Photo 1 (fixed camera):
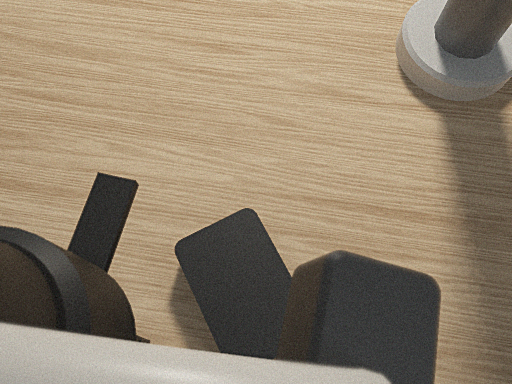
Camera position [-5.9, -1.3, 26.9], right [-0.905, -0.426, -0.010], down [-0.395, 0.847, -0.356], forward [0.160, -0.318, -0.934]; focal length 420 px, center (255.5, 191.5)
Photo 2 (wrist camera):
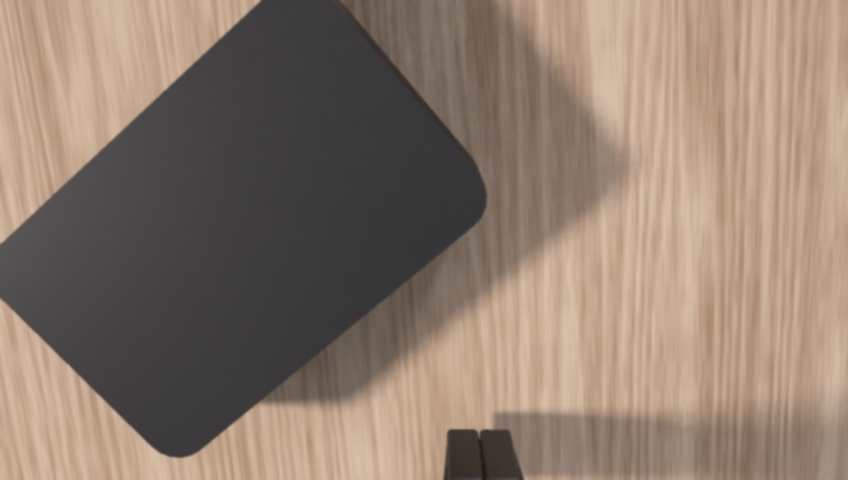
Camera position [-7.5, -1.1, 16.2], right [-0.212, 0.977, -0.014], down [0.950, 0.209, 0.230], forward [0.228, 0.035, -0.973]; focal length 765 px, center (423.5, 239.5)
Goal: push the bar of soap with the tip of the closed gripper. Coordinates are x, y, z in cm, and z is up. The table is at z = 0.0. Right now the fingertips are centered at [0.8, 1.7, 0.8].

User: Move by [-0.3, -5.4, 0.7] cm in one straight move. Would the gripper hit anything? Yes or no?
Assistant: Yes
